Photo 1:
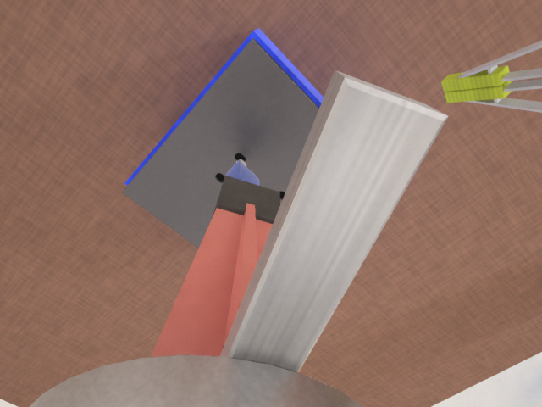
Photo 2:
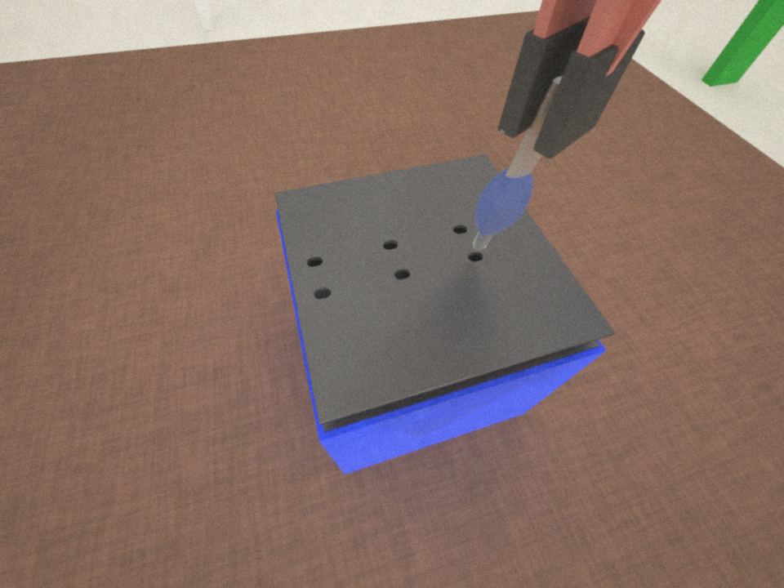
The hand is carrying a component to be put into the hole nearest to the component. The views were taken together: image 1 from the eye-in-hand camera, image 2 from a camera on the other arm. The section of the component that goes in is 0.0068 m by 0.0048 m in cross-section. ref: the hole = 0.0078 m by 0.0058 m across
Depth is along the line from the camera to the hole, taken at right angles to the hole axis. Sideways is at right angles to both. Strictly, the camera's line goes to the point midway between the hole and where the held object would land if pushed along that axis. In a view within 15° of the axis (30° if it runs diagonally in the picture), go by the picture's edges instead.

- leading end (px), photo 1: (241, 164)
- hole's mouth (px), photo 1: (240, 158)
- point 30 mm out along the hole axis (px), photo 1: (235, 177)
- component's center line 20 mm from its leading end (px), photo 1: (242, 173)
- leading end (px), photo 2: (478, 245)
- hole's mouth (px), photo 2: (475, 256)
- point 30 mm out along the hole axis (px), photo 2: (491, 211)
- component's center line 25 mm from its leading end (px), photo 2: (497, 212)
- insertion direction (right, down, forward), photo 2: [-0.02, 0.55, 0.84]
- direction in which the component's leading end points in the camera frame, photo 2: [-0.07, 0.42, 0.91]
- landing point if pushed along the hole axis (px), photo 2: (474, 258)
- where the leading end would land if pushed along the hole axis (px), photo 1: (242, 158)

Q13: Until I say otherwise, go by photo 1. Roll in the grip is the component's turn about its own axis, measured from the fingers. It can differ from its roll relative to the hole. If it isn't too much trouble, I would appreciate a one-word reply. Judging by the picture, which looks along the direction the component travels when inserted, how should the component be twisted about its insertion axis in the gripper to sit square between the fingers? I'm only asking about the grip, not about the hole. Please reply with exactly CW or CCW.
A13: CCW

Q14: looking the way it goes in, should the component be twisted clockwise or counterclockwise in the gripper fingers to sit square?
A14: counterclockwise

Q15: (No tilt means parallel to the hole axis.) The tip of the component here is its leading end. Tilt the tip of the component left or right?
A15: Right

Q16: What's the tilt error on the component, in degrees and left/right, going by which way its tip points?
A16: 4° left

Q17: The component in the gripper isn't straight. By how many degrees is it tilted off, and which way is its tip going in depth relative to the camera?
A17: 8°, tip away from the camera

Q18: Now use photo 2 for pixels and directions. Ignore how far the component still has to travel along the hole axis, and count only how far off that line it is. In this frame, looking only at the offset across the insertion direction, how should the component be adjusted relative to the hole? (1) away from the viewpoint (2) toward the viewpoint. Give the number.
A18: 1
